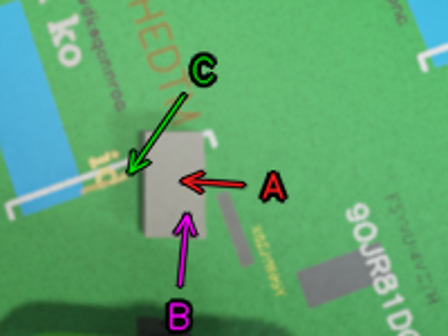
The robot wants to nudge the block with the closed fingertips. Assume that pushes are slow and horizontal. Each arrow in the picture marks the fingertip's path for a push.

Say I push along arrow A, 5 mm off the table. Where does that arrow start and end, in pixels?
From (242, 185) to (183, 180)

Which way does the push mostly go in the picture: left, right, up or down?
left

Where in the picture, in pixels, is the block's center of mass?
(171, 181)

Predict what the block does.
It slides along with almost no turn.
